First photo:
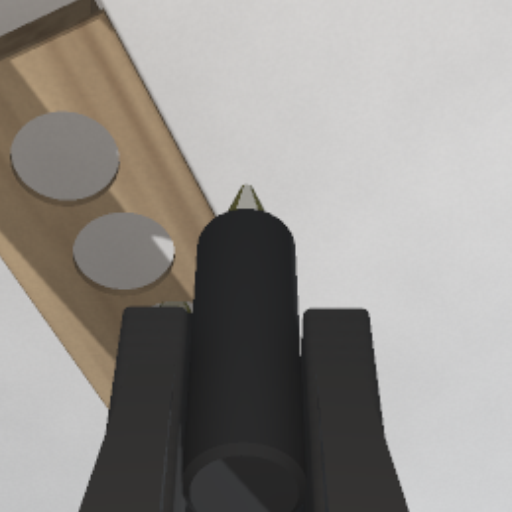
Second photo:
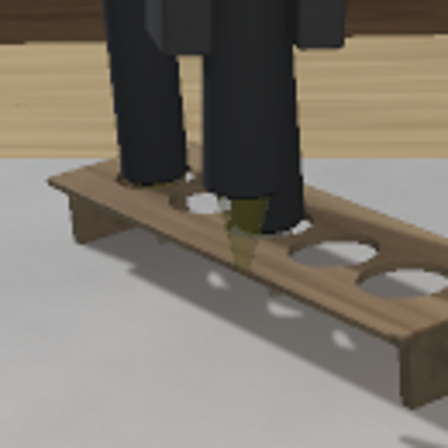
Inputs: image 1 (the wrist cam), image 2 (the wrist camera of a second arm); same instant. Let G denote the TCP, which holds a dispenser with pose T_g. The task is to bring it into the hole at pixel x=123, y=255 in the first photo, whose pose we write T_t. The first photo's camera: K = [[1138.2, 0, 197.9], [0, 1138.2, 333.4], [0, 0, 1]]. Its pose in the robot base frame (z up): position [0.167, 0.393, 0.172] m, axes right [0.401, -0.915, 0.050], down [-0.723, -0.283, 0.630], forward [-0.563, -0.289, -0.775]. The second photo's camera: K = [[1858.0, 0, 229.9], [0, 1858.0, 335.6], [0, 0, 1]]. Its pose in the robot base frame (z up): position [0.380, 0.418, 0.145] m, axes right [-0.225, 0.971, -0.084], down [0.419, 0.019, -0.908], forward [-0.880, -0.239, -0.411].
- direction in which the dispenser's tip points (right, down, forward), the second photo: [0.00, 0.92, 0.40]
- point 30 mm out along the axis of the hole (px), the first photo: [123, 373]
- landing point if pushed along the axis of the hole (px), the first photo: [244, 174]
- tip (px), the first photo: [246, 189]
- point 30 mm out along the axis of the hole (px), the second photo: [323, 95]
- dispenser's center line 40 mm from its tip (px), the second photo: [243, 49]
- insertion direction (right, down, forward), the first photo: [-0.05, -0.63, 0.77]
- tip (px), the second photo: [242, 271]
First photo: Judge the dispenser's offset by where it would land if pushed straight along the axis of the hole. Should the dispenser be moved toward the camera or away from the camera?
away from the camera
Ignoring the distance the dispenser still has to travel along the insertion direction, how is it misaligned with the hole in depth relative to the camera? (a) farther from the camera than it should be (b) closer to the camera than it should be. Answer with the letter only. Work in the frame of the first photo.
b
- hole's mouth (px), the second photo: [333, 249]
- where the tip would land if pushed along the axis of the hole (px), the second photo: [244, 295]
